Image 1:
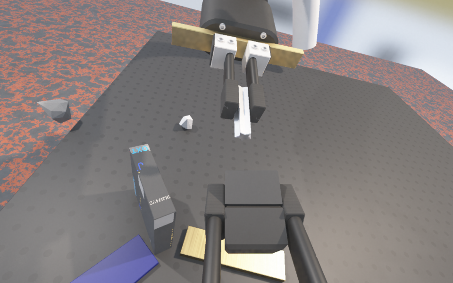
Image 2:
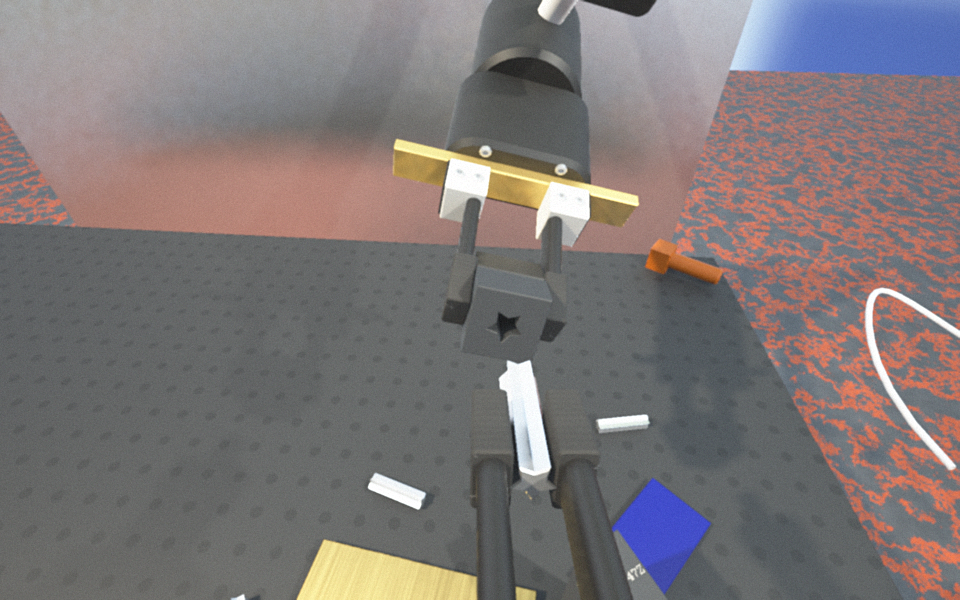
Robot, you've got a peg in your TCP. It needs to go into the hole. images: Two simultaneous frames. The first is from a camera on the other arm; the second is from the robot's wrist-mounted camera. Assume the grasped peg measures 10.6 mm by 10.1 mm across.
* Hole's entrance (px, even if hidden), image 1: (248, 180)
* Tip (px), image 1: (243, 137)
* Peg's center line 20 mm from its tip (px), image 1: (242, 112)
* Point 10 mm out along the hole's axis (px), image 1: (247, 163)
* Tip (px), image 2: (517, 372)
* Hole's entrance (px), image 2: (505, 327)
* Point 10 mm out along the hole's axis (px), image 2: (507, 342)
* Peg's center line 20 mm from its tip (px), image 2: (524, 418)
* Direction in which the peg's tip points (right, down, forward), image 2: [-0.01, -0.45, 0.89]
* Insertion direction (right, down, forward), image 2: [-0.01, -0.45, 0.89]
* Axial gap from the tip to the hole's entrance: 2.77 cm
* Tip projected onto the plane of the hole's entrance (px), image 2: (510, 325)
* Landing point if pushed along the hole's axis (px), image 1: (245, 179)

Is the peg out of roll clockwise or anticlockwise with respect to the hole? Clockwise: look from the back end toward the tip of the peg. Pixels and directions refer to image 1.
Anticlockwise

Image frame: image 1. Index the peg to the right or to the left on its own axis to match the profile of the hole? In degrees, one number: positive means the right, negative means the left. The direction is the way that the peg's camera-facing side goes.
-12

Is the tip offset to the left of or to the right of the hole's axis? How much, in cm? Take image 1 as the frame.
0.15 cm left

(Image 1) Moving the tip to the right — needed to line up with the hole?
Yes

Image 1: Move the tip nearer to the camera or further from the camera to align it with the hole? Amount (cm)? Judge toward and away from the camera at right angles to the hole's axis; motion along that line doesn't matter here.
0.13 cm further

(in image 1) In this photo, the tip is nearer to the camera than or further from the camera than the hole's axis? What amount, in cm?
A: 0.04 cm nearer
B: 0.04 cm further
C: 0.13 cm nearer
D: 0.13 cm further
C
